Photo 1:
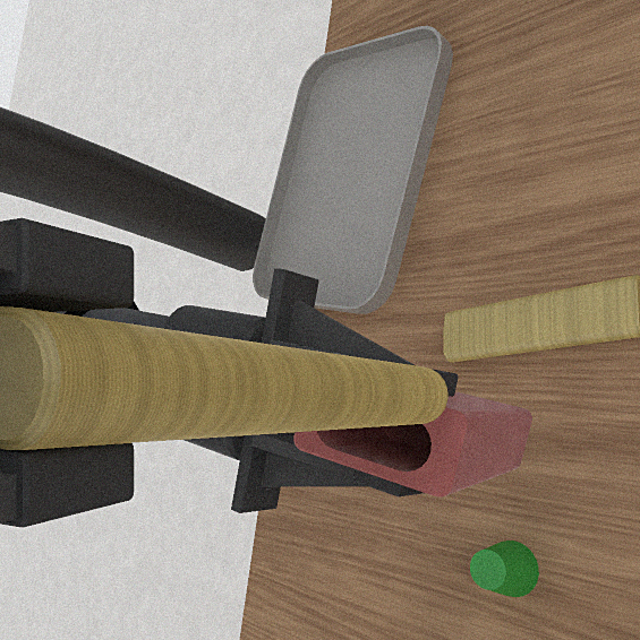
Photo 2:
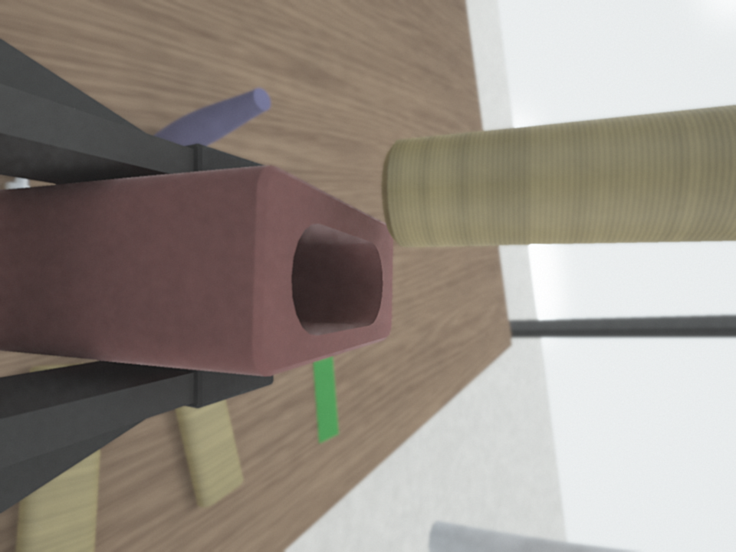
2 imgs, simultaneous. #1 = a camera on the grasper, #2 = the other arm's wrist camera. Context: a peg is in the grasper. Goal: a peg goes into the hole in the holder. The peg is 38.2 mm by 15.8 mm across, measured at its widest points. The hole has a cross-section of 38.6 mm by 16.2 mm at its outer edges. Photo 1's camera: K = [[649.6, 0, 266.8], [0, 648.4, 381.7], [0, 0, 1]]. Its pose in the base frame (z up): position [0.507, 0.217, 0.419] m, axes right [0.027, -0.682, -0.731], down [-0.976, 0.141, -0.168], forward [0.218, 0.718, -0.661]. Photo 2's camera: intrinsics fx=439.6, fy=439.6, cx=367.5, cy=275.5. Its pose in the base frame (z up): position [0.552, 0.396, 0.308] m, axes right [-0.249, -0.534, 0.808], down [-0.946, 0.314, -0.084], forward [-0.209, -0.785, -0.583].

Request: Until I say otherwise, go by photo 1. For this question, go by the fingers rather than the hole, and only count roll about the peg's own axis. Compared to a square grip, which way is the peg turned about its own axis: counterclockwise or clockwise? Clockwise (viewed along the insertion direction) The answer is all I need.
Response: clockwise
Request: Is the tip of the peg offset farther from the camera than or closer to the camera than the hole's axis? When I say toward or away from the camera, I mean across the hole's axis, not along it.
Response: closer
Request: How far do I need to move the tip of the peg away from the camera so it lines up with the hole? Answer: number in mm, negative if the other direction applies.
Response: +8.8
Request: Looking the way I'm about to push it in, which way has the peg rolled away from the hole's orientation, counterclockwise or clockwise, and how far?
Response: Counterclockwise, 7.8°.
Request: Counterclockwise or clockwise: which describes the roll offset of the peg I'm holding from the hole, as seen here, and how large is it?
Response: Counterclockwise, 7.8°.
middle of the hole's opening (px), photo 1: [370, 433]
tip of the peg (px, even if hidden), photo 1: [383, 391]
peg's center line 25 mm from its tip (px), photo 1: [344, 389]
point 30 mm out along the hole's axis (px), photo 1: [324, 438]
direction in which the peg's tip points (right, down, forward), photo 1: [0.55, 0.03, 0.84]
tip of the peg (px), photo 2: [413, 199]
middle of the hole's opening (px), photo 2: [348, 281]
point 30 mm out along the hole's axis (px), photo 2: [537, 284]
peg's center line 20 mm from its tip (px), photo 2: [536, 193]
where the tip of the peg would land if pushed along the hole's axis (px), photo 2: [360, 202]
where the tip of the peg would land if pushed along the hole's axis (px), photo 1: [396, 391]
